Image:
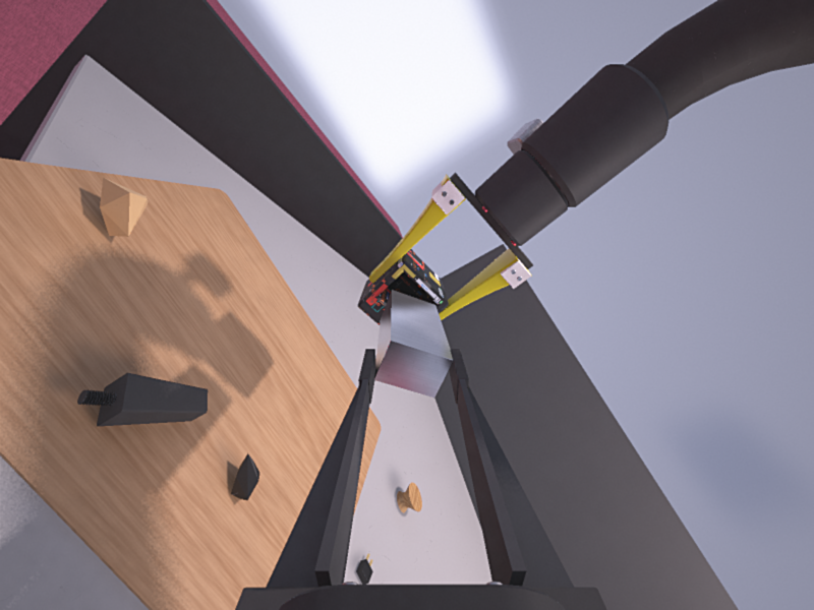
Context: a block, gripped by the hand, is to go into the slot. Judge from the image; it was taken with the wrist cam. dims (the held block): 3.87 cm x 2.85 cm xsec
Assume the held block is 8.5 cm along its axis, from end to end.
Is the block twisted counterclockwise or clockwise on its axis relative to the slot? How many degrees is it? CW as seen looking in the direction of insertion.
counterclockwise, 24.0 deg
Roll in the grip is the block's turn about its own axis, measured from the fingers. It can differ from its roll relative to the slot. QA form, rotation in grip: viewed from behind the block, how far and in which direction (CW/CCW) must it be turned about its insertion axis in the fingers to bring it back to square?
21.2° CCW
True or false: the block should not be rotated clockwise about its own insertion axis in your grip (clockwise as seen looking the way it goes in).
True
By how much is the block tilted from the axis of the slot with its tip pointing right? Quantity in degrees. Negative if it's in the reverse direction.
-2.4
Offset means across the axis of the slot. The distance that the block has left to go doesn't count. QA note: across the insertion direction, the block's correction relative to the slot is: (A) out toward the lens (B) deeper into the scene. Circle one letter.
A
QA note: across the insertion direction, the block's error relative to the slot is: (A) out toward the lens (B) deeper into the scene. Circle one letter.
B
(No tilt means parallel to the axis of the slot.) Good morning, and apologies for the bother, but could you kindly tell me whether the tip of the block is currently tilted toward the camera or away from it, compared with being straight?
Away
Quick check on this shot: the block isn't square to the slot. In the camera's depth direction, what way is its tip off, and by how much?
Away from the camera, 2.4°
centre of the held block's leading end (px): (407, 312)
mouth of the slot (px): (407, 300)
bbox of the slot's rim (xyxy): [377, 272, 437, 327]
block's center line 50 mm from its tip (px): (410, 341)
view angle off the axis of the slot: 23.6 deg
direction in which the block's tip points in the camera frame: [-0.04, -0.38, 0.93]
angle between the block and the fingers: 3.0 deg
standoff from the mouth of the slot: 12.3 mm
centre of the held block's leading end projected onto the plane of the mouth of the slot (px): (407, 306)
